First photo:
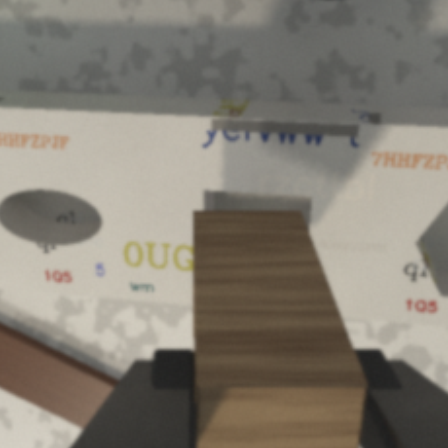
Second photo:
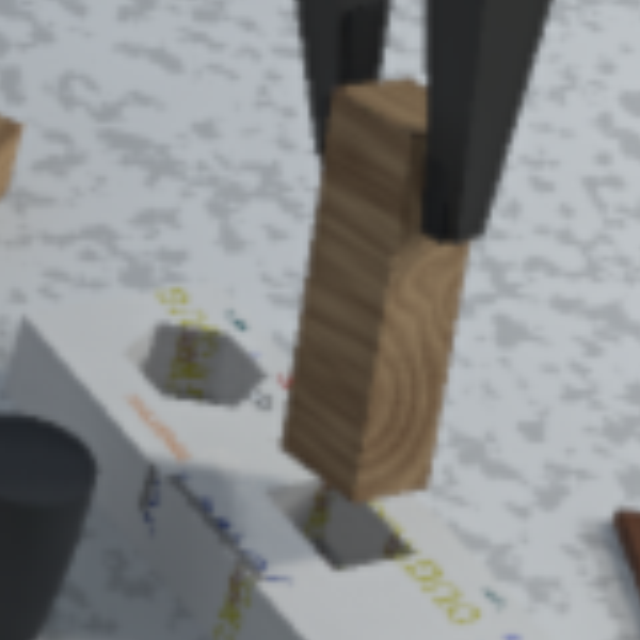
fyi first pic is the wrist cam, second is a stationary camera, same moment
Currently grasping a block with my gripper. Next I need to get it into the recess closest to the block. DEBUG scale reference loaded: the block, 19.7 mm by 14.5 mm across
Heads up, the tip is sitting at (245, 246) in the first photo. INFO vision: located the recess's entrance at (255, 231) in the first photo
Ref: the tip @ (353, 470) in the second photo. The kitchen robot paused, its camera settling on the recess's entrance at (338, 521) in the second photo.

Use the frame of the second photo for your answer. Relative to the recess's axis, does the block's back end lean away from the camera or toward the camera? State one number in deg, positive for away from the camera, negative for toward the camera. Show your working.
Tip at (353, 470)
50 mm back along its center line: (400, 177)
If it were straight, that would be at (439, 207)
The difference has a component of 22.6 px away from the camera
At about 3.37 px/mm, that's 22.6 / 3.37 = 6.7 mm
Its back end leans asin(6.7 / 50) = 8° that way, so its tip points toward the camera
Answer: 8
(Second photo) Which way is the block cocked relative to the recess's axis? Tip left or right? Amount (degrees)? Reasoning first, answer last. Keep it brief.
Tip at (353, 470)
50 mm back along its center line: (400, 177)
If it were straight, that would be at (439, 207)
The difference has a component of 46.8 px left
At about 6.75 px/mm, that's 46.8 / 6.75 = 6.9 mm
Its back end leans asin(6.9 / 50) = 8° that way, so its tip points right
Answer: 8° right
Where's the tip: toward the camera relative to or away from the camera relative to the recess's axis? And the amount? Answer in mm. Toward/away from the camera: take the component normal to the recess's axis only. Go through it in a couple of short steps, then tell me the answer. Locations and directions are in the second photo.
The second photo: tip at (353, 470), recess at (338, 521)
The first photo: tip at (245, 246), recess at (255, 231)
Let g be the gap along the axis, d the offset away from the second photo's camera, and s the offset to the right in the second photo
s ≈ -0.4 mm
In the second photo it looks 8.5 mm out along the axis: 0.82 g + 0.58 d = 8.5
In the first photo it looks -0.9 mm across the axis (right is positive): 0.87 d - 0.49 s = -0.9
Solving: g = 11.3 mm, d = -1.3 mm
Answer: 1.3 mm toward
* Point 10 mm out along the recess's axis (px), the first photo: (249, 250)
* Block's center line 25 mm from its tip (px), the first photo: (255, 304)
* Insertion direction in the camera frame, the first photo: [0.19, -0.46, 0.87]
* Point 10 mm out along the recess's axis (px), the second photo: (354, 472)
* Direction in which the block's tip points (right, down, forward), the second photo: [-0.06, 0.88, 0.47]
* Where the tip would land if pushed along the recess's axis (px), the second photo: (334, 525)
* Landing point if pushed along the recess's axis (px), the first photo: (252, 226)
